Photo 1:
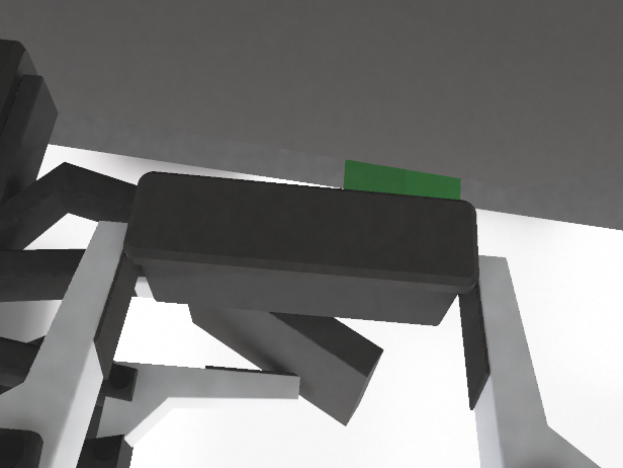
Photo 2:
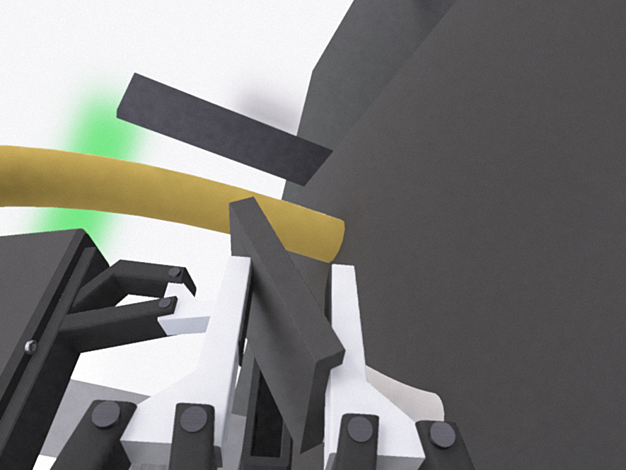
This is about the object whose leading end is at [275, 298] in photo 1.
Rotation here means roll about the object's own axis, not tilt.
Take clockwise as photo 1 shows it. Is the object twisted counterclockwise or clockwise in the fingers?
clockwise

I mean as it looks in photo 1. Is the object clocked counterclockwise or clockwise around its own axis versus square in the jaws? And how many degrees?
clockwise, 29°

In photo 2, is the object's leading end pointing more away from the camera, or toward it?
away

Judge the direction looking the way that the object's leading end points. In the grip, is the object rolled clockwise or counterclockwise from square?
counterclockwise
